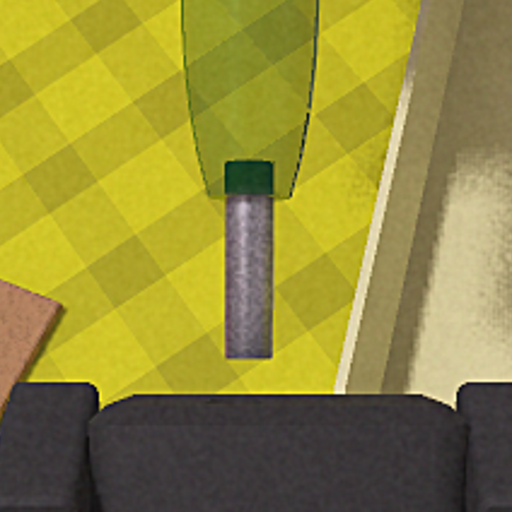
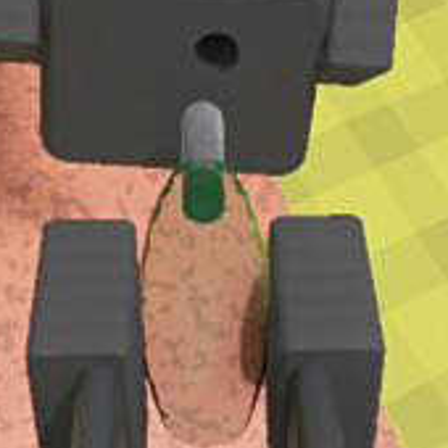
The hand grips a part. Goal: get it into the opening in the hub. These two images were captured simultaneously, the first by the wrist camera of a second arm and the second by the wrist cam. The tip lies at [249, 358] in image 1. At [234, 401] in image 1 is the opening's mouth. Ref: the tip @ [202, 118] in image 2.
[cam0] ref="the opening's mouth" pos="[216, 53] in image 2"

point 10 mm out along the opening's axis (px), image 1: [234, 285]
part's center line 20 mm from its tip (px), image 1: [249, 132]
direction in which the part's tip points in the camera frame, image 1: [-0.01, 0.98, 0.18]
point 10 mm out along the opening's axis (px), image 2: [218, 99]
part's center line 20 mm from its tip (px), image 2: [203, 220]
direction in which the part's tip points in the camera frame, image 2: [-0.02, -0.65, 0.76]
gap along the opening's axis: 3.6 mm
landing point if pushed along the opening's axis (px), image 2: [201, 102]
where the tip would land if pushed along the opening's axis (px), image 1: [249, 398]
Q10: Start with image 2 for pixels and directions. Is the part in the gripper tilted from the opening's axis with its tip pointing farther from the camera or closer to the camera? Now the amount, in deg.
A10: 1 degree farther
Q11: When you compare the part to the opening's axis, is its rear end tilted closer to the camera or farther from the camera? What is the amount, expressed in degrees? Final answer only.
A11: 1 degree closer
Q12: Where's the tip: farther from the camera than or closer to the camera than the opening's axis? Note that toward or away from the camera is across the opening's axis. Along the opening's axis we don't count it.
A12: farther
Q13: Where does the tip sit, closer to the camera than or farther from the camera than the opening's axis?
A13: farther
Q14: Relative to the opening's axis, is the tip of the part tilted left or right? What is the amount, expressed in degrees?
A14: 0 degrees
